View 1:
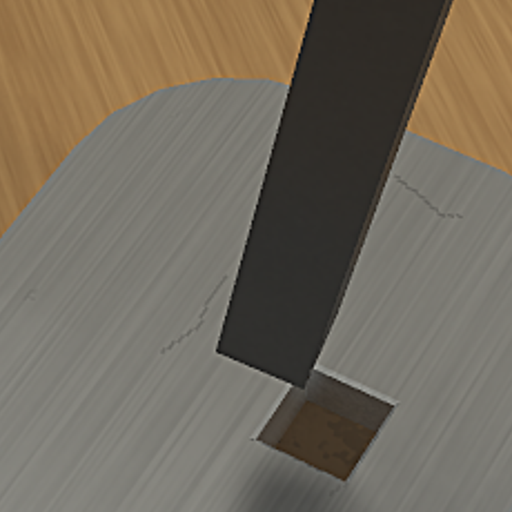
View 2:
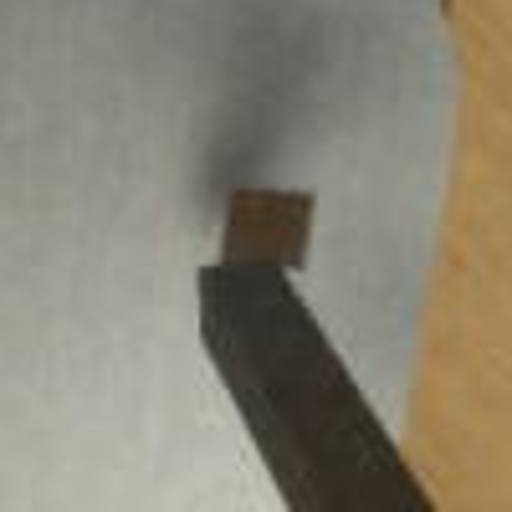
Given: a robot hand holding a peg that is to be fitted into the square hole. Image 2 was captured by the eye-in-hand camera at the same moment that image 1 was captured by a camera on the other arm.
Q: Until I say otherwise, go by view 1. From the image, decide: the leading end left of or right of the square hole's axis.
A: left
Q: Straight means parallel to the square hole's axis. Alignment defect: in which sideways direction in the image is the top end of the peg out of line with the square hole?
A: Right
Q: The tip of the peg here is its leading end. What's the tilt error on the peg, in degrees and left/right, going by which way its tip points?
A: 10° left
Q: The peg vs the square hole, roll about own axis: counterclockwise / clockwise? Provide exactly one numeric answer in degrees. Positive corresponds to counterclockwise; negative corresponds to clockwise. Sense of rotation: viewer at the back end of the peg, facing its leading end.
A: 9
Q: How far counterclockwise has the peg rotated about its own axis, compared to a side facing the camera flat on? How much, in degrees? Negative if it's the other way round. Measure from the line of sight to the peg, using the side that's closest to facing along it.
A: -6
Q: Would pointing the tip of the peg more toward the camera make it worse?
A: No
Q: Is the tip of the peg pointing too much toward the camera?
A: No
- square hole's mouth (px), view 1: (325, 420)
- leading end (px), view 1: (277, 333)
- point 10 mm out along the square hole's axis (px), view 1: (325, 352)
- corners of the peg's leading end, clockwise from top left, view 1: (250, 278), (337, 314), (303, 389), (215, 352)
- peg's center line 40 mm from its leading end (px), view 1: (376, 27)
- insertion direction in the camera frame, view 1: [-0.02, 0.58, 0.82]
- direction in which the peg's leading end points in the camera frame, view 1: [-0.20, 0.49, 0.85]
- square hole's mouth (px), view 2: (267, 230)
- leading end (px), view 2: (237, 296)
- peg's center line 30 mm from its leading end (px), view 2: (324, 449)
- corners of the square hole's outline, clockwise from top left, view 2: (230, 187), (314, 195), (302, 272), (220, 264)
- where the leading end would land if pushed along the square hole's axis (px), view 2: (233, 244)
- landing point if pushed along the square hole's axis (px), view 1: (280, 421)
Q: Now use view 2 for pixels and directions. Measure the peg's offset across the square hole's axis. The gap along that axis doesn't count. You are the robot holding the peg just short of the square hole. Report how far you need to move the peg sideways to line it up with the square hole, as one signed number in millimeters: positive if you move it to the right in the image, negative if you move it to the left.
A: +3.6 mm
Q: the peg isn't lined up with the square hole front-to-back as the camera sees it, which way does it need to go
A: forward, toward the camera
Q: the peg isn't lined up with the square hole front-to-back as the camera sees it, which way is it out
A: back, away from the camera
